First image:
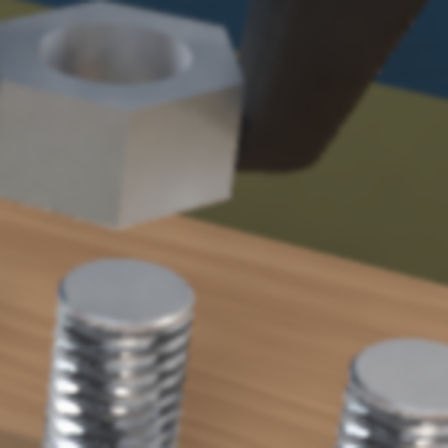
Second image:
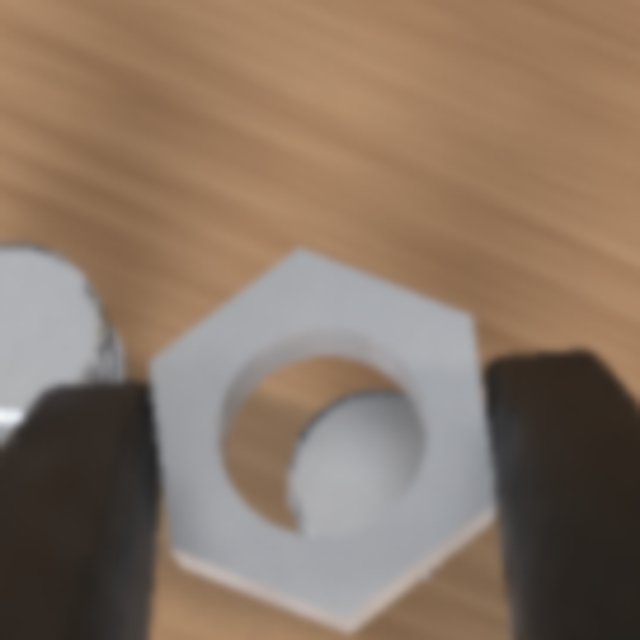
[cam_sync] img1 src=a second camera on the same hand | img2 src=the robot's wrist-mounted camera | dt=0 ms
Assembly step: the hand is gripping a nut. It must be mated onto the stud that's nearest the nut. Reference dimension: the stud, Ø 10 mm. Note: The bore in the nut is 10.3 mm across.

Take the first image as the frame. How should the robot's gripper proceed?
Shift the nut 2.6 mm right. Then slide it straight on.

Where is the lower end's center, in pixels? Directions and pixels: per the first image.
(102, 170)

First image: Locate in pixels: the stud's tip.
(126, 289)

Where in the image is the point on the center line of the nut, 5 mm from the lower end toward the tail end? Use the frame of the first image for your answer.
(109, 102)

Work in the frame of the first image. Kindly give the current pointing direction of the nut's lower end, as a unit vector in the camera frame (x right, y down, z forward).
[-0.01, 0.81, 0.58]

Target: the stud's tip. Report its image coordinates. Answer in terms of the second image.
(378, 478)

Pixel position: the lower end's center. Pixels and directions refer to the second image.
(327, 454)

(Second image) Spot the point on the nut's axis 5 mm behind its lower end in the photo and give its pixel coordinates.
(325, 441)

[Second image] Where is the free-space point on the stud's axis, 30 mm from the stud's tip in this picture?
(373, 406)

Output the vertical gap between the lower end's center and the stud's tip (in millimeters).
9.0 mm

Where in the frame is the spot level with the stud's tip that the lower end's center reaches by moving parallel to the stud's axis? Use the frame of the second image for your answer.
(331, 473)

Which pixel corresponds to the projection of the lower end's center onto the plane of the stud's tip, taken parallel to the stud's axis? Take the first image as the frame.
(90, 285)
